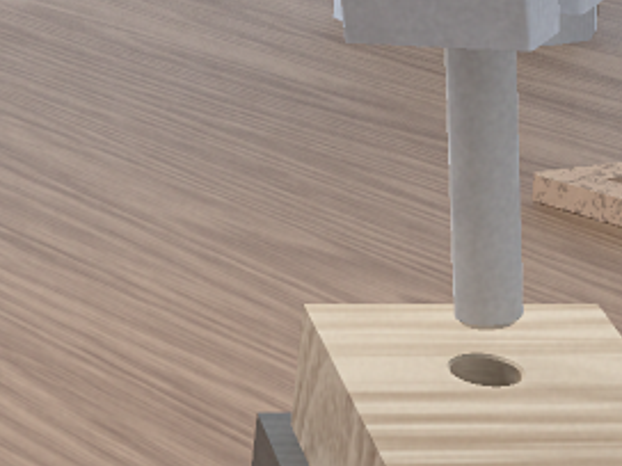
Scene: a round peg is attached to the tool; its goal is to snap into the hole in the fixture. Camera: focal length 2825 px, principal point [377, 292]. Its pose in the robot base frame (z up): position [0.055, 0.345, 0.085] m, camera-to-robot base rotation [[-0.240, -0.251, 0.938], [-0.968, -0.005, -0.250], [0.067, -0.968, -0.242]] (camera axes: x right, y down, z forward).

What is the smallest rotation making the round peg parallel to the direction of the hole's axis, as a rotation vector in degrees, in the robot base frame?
[7, -7, 1]
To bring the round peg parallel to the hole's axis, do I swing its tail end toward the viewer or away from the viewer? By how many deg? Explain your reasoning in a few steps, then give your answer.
If it were straight, the round peg would be seen about 67° from end-on
It's seen about 71° from end-on
Its tail end leans 71 - 67 = 4° away from the viewer, so its leading end points toward the viewer
=> toward, 4°
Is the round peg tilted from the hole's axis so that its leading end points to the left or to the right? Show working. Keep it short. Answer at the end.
Leading end at [488, 321]
20 mm back along its center line: [482, 99]
If it were straight, that would be at [517, 106]
The difference has a component of 35.7 px to the left
At about 11.73 px/mm, that's 35.7 / 11.73 = 3.0 mm
Its tail end leans asin(3.0 / 20) = 9° that way, so its leading end points to the right
=> right
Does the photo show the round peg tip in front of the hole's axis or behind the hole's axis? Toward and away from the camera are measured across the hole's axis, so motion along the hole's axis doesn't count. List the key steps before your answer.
Leading end at [488, 321], hole at [486, 369]
Gap along the axis ≈ 3.5 mm
Pushed straight in, it lands at [484, 357]
Its miss has a component of 11.5 px away from the viewer
Scale that way ≈ 4.62 px/mm
Offset = 11.5 / 4.62 = 2.5 mm
=> behind
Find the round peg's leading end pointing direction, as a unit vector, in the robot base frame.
[0.04, -0.12, -0.99]
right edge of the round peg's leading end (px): [515, 320]
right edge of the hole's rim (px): [522, 374]
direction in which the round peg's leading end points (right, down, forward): [0.04, 0.95, 0.31]
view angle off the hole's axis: 66°
